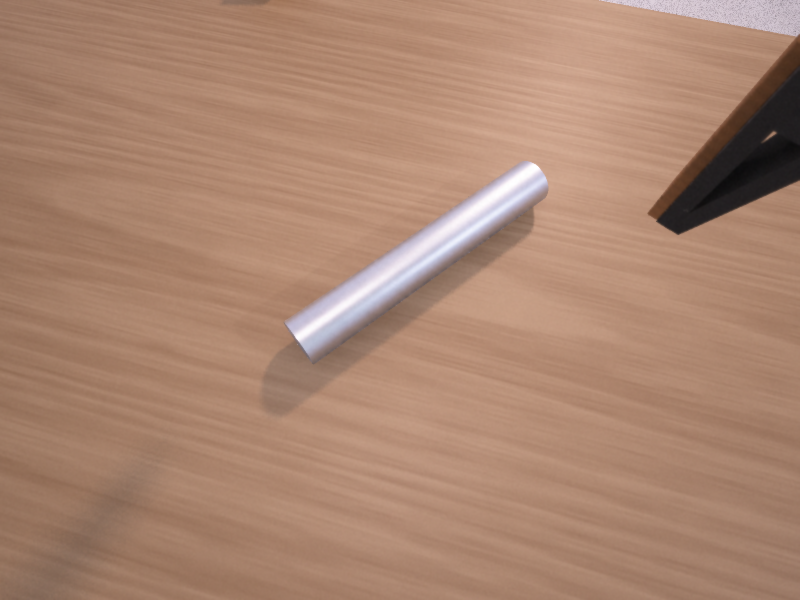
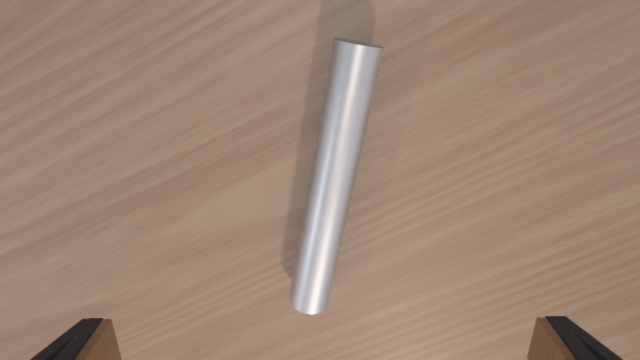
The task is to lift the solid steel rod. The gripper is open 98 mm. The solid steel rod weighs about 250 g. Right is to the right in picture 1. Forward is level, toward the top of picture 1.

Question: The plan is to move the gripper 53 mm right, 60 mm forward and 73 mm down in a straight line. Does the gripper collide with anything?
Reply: No
